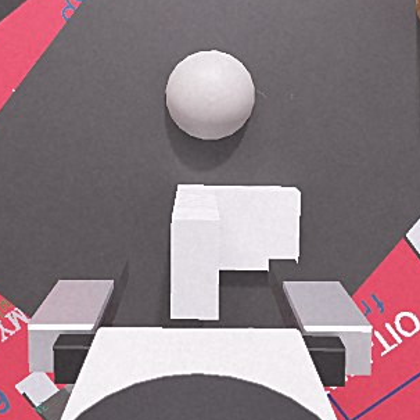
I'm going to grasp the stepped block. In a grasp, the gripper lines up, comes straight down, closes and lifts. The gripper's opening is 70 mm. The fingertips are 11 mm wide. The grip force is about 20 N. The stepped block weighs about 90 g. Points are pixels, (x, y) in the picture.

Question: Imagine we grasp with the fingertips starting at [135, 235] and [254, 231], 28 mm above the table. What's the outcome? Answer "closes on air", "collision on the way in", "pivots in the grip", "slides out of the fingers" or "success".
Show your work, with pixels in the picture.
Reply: Way in: clear.
The fingers overlap it by 27 mm from their tips.
Width at the pads: 24 mm
Once gripped, the pads press on it head-on.
Weight: about 90 g
Center of mass: [216, 237], 14 mm horizontally from the middle of where it's gripped
The pads can hold that.
Answer: success
